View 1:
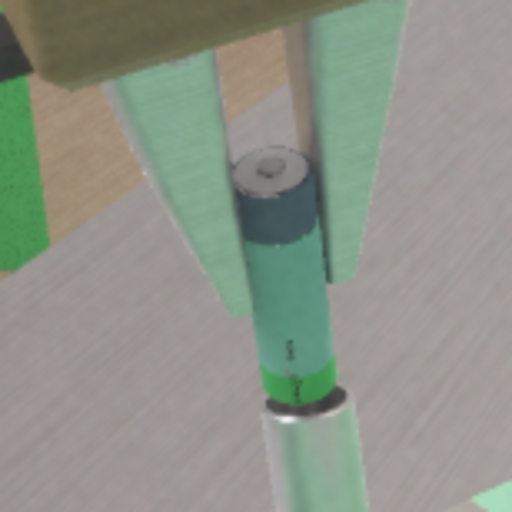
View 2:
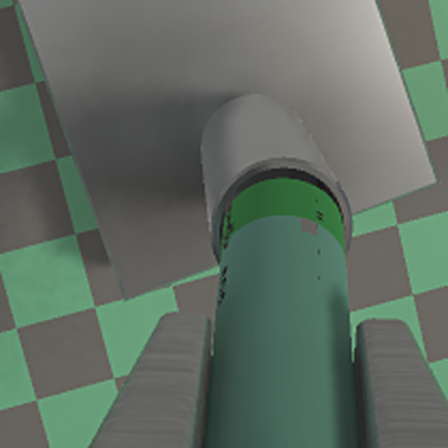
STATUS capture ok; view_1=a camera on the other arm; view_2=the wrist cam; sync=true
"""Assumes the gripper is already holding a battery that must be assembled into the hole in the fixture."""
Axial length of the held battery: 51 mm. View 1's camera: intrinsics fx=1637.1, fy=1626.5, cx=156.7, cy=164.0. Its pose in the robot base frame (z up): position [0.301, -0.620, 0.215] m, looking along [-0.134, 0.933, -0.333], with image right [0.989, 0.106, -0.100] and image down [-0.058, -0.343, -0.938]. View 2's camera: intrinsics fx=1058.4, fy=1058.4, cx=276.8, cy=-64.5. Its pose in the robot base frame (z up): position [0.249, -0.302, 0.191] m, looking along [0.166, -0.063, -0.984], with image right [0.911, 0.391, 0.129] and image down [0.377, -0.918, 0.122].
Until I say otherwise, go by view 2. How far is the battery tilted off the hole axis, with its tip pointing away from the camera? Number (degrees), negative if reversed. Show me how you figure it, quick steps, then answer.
Tip at (283, 226)
30 mm back along its center line: (281, 427)
If it were straight, that would be at (317, 326)
The difference has a component of 92.3 px further from the camera
At about 10.52 px/mm, that's 92.3 / 10.52 = 8.8 mm
Its back end leans asin(8.8 / 30) = 17° that way, so its tip points nearer to the camera
Answer: -17

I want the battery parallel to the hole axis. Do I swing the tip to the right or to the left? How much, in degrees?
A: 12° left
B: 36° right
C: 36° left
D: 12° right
A

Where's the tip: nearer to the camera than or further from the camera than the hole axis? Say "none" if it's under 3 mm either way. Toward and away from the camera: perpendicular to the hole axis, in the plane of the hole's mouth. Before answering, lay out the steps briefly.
View 2: tip at (283, 226), hole at (282, 229)
View 1: tip at (299, 379), hole at (306, 399)
Let g be the gap along the axis, d the offset away from view 2's camera, and s the offset to the right in view 2
s ≈ 0.2 mm
In view 2 it looks -0.3 mm out along the axis: 0.31 g + 0.95 d = -0.3
In view 1 it looks 3.9 mm out along the axis: 0.92 g - 0.32 d + 0.24 s = 3.9
Solving: g = 3.7 mm, d = -1.5 mm
Answer: none
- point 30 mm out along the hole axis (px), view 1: (284, 250)
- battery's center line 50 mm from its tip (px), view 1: (270, 170)
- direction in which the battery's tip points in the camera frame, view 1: [0.15, 0.80, 0.58]
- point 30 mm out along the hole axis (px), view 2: (314, 326)
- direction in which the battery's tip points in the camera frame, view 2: [0.01, -0.37, 0.93]
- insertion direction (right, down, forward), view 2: [-0.10, -0.03, 0.99]
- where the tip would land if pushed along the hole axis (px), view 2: (280, 217)
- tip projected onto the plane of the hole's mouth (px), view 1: (302, 396)
